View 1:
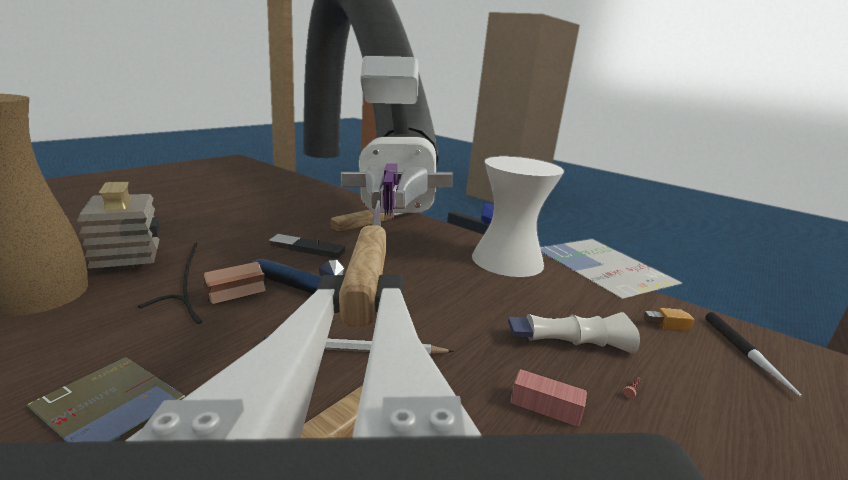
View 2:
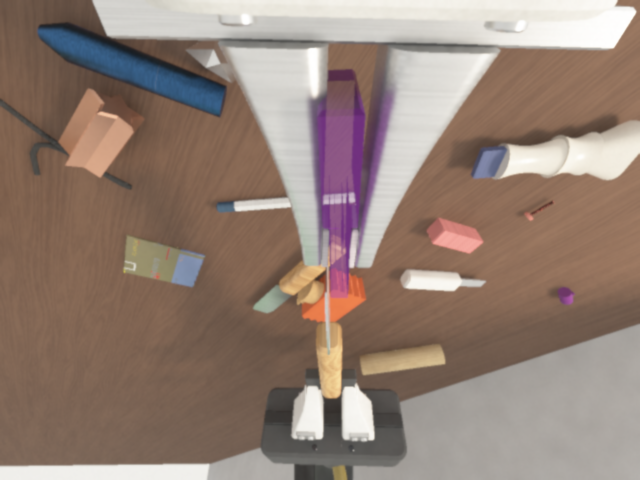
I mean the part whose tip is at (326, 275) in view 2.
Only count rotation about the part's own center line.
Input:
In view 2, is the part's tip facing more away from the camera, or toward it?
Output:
Toward
